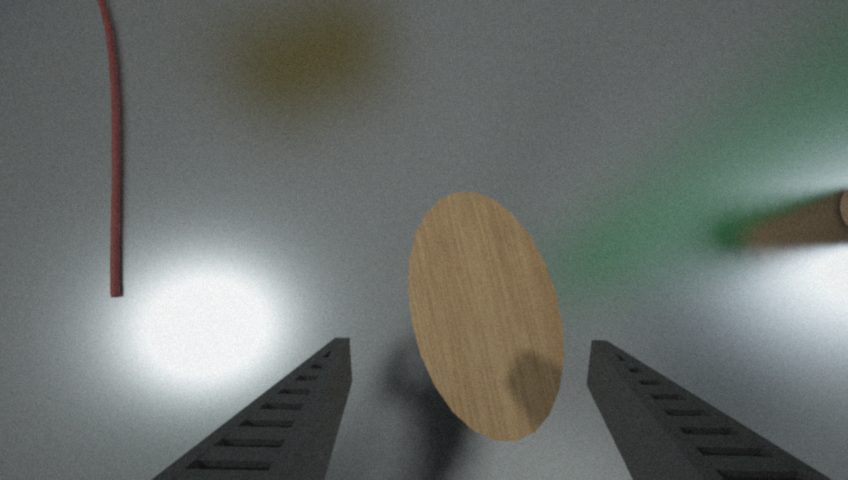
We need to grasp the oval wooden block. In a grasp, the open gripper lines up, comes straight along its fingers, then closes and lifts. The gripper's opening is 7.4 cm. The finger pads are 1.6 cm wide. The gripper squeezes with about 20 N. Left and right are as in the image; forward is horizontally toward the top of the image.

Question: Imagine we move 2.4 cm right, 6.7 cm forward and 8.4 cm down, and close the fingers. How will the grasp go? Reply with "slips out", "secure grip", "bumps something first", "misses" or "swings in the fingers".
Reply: bumps something first
